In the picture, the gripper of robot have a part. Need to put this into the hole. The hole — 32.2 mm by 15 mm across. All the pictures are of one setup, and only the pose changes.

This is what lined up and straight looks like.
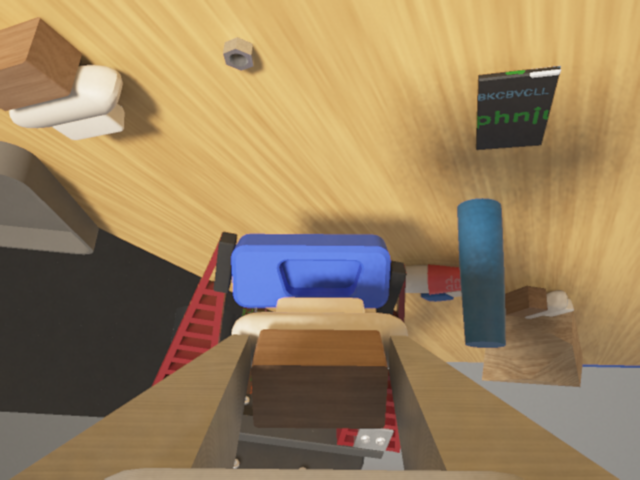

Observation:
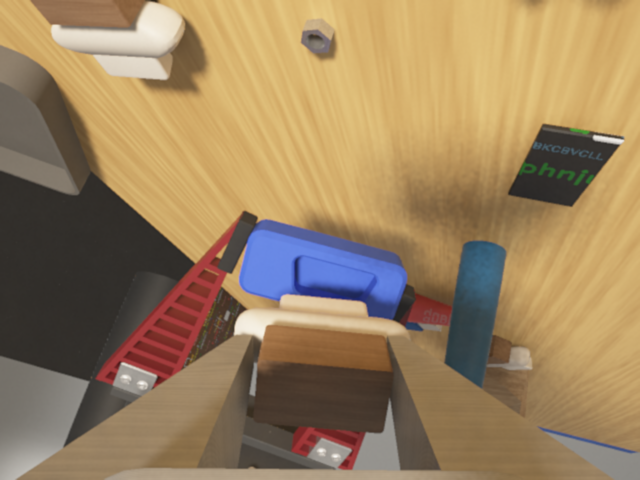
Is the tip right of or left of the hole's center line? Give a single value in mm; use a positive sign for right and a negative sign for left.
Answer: -4
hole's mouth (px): [332, 284]

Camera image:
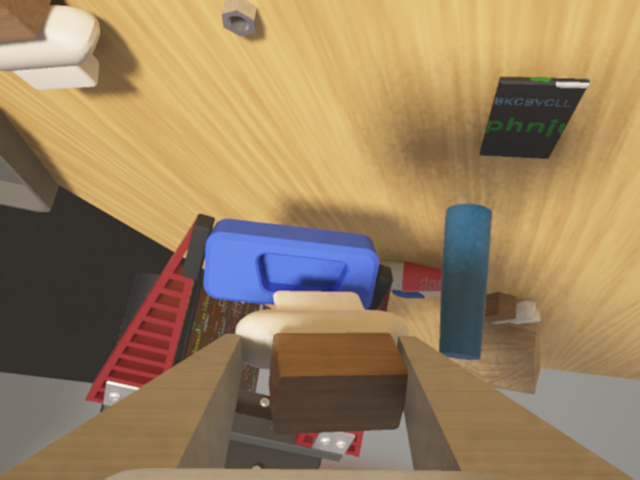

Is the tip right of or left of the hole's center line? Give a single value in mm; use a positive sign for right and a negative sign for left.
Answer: 5
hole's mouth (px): [301, 277]

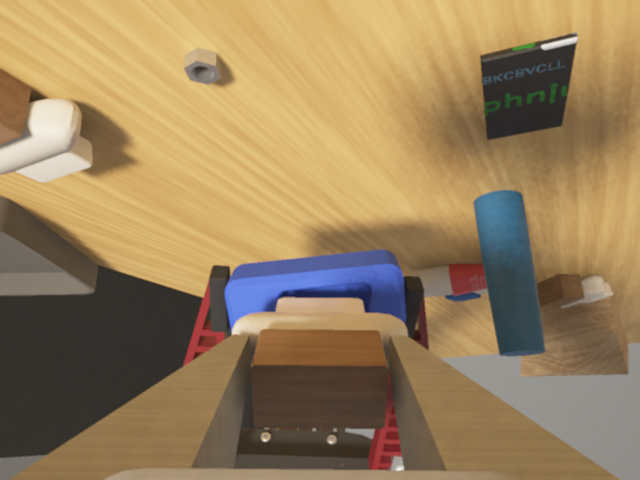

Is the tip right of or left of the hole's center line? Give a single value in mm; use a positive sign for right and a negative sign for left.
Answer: -2
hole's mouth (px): [326, 307]

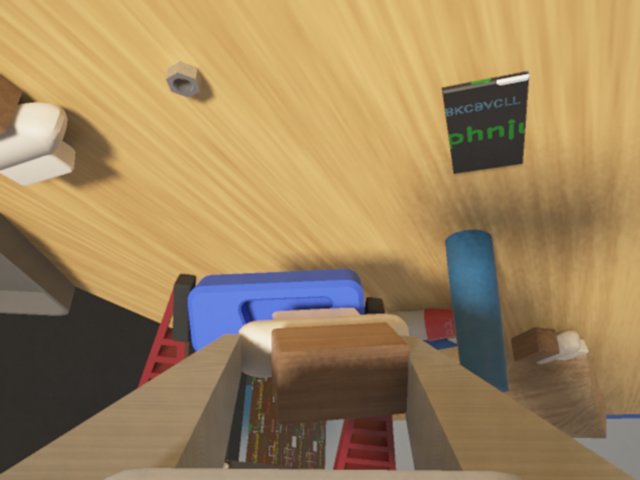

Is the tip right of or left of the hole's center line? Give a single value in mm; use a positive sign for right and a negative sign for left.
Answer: 9
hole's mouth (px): [287, 320]

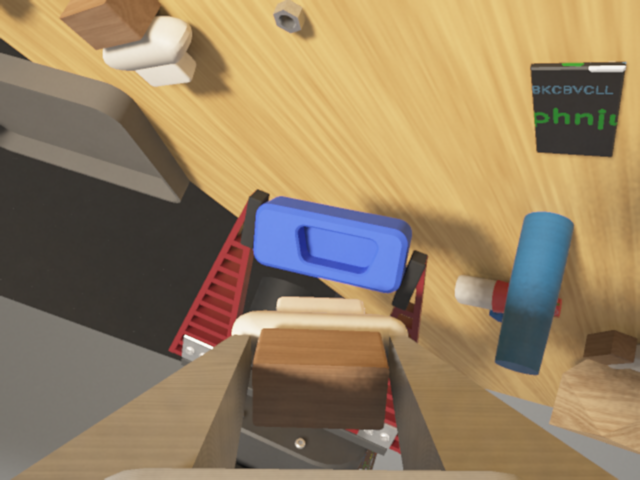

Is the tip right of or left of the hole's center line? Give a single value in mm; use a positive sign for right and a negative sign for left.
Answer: 4
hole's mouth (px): [334, 251]
